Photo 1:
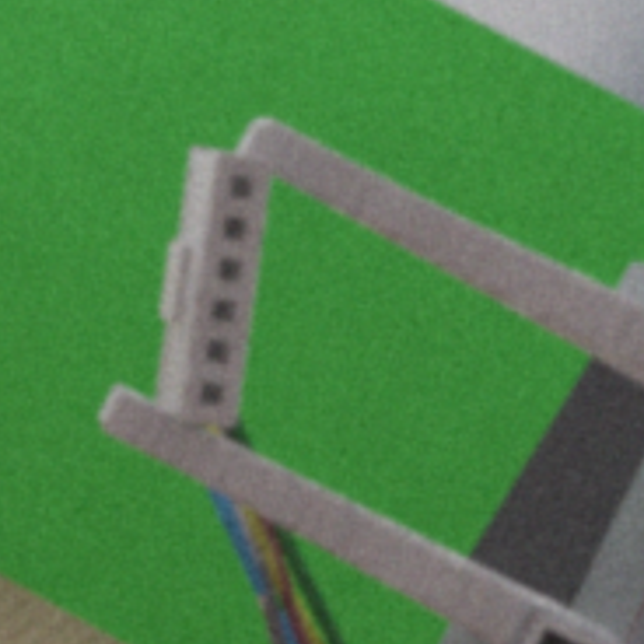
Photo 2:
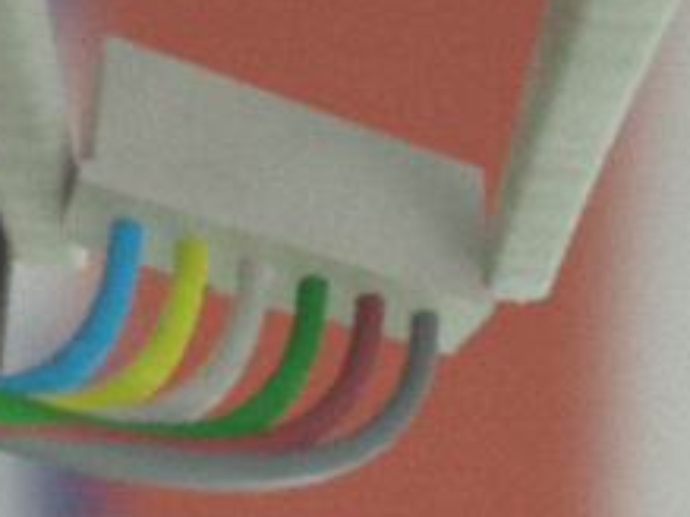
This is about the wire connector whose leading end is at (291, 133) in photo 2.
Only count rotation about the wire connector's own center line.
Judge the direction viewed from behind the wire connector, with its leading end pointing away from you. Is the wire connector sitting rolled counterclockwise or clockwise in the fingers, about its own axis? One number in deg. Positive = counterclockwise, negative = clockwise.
-20
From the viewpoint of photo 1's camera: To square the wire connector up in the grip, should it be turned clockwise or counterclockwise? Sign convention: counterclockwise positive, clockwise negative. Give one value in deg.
-20
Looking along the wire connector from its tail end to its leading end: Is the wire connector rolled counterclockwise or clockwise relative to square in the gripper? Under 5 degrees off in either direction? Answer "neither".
clockwise
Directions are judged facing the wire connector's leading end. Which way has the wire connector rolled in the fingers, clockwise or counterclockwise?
counterclockwise
